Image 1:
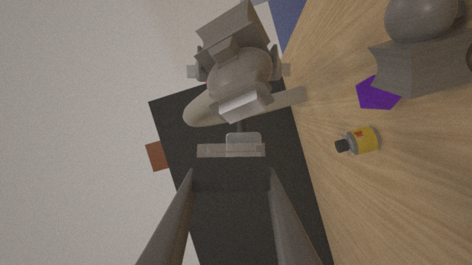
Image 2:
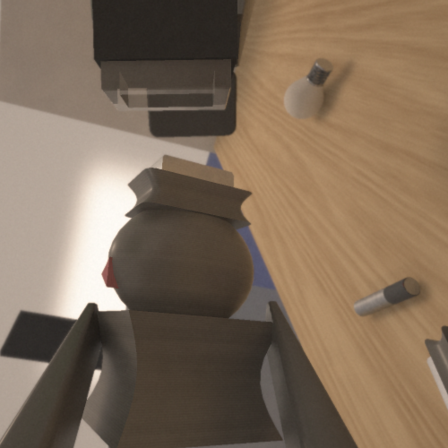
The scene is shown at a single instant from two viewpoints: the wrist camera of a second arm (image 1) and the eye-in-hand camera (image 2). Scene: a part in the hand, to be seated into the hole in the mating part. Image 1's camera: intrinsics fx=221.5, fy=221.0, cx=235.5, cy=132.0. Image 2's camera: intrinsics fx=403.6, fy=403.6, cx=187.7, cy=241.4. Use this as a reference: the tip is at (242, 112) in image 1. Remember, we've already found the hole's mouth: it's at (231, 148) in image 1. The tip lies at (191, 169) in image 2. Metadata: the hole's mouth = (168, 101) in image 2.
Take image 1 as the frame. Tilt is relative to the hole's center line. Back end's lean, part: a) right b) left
b

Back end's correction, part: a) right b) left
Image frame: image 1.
a

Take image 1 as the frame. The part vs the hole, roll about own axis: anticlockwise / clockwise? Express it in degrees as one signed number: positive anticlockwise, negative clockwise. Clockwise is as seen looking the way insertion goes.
-28

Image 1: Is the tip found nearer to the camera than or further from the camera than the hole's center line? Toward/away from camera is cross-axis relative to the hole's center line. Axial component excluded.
Nearer

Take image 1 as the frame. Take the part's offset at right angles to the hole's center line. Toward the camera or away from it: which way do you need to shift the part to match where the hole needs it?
Away

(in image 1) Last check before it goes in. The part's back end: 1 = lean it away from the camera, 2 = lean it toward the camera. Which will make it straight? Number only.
2

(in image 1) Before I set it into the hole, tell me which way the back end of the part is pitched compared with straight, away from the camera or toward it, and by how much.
Away from the camera by 16°

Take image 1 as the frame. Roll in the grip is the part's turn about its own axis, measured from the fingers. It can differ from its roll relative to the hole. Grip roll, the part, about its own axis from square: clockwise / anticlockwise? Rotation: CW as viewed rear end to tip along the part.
Clockwise

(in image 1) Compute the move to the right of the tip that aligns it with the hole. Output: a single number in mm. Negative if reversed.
-6.4
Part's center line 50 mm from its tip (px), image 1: (236, 57)
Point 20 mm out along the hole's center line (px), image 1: (231, 115)
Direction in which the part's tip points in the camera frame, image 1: [0.07, 0.82, -0.57]
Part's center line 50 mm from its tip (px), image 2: (180, 331)
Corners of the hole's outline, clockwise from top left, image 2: (119, 94), (214, 93), (212, 106), (128, 107)
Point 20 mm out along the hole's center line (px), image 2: (169, 168)
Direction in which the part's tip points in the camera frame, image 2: [0.07, -0.98, 0.21]
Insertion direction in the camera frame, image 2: [-0.01, -1.00, -0.07]
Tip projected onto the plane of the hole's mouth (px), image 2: (190, 105)
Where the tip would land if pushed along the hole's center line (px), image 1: (243, 145)
